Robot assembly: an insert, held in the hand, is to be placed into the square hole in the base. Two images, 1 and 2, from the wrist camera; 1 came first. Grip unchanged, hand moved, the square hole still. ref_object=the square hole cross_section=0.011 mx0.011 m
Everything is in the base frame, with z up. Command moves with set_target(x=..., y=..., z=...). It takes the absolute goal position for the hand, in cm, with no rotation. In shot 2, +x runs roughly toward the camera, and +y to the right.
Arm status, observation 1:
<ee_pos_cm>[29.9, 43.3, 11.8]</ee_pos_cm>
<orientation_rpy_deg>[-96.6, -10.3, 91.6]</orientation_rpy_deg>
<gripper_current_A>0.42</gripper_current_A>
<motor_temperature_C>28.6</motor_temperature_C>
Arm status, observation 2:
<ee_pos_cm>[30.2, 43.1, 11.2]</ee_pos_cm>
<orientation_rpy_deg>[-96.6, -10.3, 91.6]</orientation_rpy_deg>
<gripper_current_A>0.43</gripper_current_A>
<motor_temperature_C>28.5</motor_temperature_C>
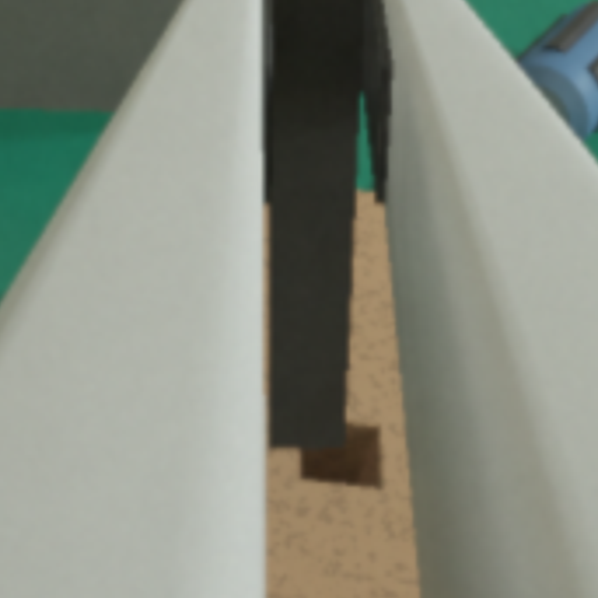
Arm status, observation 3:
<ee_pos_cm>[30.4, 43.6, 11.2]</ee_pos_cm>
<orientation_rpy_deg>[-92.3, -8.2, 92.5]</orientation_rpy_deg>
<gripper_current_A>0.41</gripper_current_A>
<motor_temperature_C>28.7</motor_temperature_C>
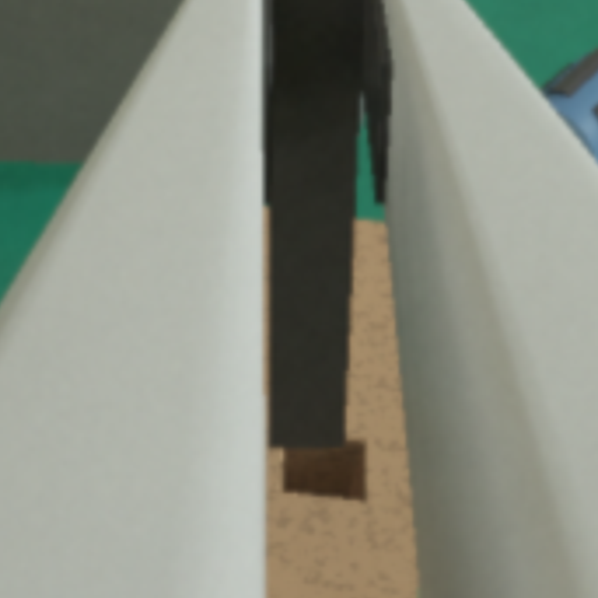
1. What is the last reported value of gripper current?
0.41 A
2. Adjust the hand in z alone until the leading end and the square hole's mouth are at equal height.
set_target(x=30.4, y=43.6, z=10.3)
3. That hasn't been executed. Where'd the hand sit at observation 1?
[29.9, 43.3, 11.8]
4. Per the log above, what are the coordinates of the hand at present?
[30.4, 43.6, 11.2]
